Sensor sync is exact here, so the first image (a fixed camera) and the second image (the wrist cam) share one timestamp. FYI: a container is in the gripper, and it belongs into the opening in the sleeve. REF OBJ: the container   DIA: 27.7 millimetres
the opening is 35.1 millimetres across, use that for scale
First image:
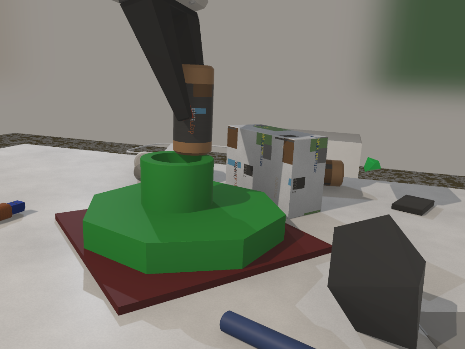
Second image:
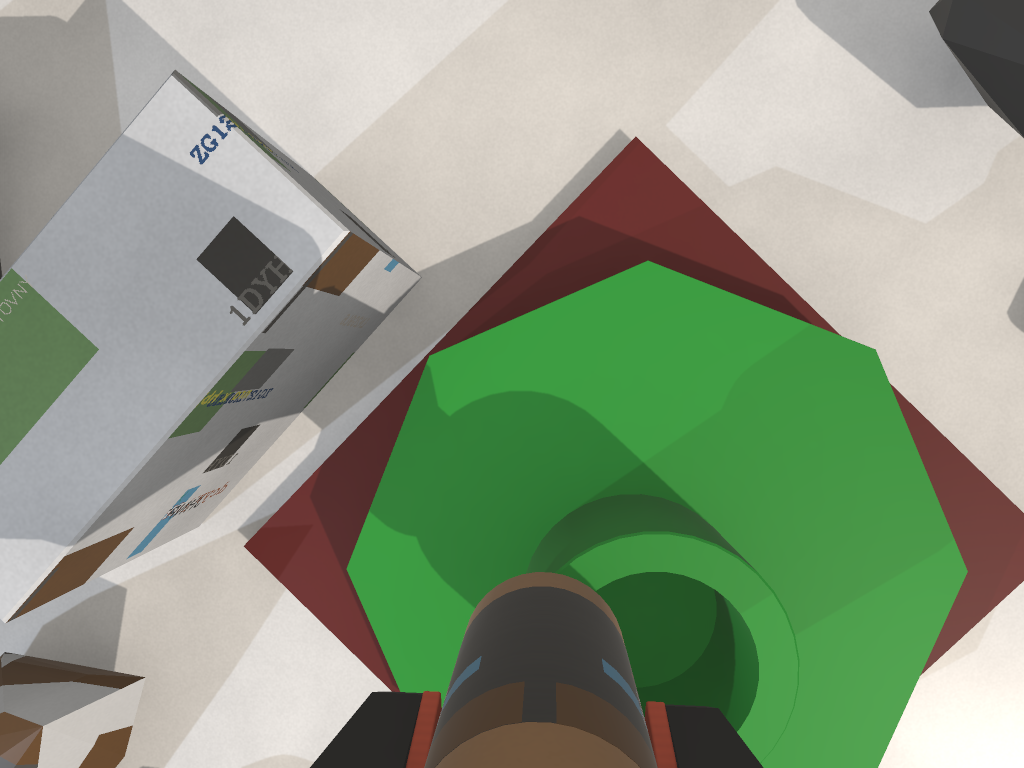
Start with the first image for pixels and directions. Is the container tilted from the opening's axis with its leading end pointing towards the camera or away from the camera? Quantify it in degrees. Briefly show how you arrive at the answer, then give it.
If it were straight, the container would be seen about 79° from end-on
It's seen about 80° from end-on
Its tail end leans 80 - 79 = 1° away from the camera, so its leading end points towards the camera
Final answer: 1° towards
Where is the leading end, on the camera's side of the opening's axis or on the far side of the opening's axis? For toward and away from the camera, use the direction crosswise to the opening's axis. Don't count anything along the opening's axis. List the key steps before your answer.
The first image: leading end at [192, 152], opening at [177, 157]
The second image: leading end at [543, 645], opening at [656, 670]
Let g be the gap along the axis, d the offset away from the first image's camera, and s the offset to the right in the first image
s ≈ 10.0 mm
In the first image it looks 3.7 mm out along the axis: 0.98 g + 0.2 d = 3.7
In the second image it looks -17.2 mm across the axis (right is positive): -1.0 d + 0.03 s = -17.2
Solving: g = 0.2 mm, d = 17.5 mm
Final answer: far side
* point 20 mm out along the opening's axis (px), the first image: [178, 127]
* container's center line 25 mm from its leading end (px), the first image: [193, 117]
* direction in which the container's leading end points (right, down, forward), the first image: [-0.05, 0.97, 0.23]
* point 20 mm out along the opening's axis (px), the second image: [680, 736]
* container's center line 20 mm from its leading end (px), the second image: [542, 705]
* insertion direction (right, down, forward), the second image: [0.06, -0.05, 1.00]
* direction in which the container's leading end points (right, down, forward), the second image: [0.06, -0.05, 1.00]
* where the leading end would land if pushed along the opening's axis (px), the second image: [543, 645]
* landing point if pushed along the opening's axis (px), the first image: [192, 152]
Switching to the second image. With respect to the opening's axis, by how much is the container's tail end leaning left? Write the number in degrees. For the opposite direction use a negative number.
0
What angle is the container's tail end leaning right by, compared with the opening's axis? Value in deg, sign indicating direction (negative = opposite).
0
